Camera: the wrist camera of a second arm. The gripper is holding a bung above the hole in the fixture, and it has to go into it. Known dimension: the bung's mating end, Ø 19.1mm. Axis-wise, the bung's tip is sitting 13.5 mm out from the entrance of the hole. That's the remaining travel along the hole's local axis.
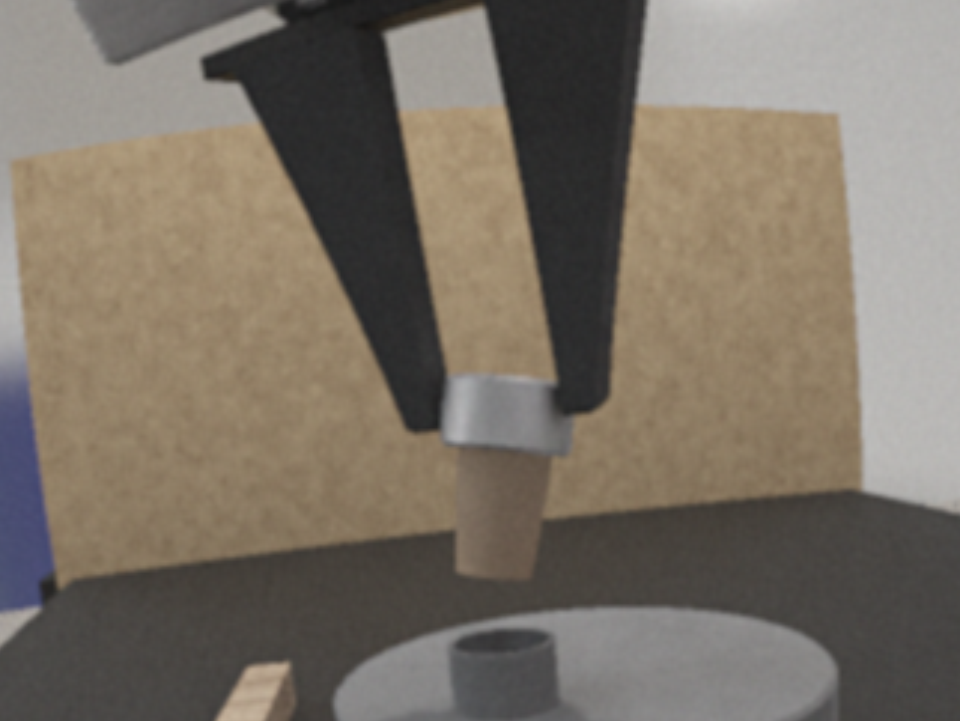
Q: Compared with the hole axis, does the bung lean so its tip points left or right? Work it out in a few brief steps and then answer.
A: Tip at (494, 574)
30 mm back along its center line: (507, 428)
If it were straight, that would be at (481, 428)
The difference has a component of 26.0 px right
At about 4.96 px/mm, that's 26.0 / 4.96 = 5.2 mm
Its upper end leans asin(5.2 / 30) = 10° that way, so its tip points left
Final answer: left
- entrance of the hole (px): (501, 640)
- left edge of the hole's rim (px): (453, 644)
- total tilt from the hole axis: 11 deg
